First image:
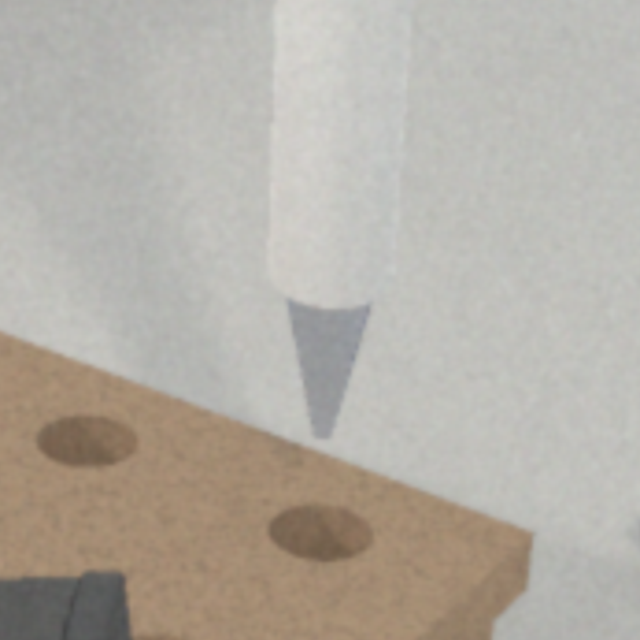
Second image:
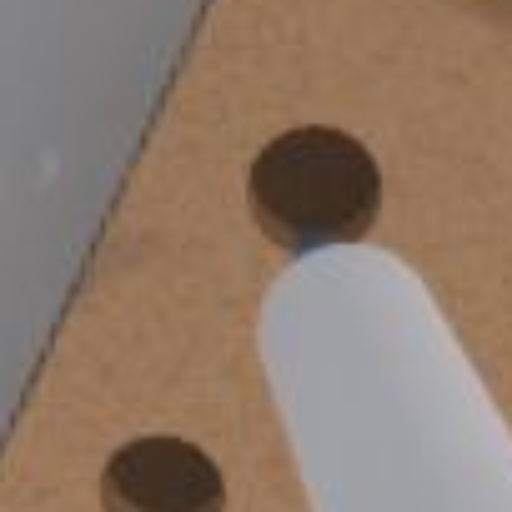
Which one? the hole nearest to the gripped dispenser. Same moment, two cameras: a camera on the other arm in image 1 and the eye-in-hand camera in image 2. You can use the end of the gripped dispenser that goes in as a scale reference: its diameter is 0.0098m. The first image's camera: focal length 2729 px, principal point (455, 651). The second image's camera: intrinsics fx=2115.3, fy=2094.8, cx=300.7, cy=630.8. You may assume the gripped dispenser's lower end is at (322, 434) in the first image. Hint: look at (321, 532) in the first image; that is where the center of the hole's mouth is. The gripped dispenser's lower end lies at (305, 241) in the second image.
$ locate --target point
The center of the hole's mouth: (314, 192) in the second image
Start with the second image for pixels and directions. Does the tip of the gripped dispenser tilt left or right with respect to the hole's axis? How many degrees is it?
left, 8.5°
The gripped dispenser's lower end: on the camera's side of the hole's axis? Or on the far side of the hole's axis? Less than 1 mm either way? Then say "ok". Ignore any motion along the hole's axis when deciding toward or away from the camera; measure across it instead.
ok
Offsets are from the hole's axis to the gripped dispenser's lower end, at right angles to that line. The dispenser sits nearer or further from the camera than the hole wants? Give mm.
Further, 0.6 mm.
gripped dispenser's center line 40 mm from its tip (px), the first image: (338, 113)
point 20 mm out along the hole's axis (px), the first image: (331, 372)
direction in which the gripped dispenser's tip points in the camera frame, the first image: [-0.07, 0.73, 0.68]
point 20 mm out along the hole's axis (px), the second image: (311, 264)
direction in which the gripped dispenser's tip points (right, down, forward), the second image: [-0.13, -0.46, 0.88]
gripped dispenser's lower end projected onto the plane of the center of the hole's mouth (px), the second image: (307, 199)
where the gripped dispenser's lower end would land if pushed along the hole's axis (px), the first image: (316, 528)
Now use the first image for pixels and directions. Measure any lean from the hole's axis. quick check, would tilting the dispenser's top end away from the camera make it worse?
no
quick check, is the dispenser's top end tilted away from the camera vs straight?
no
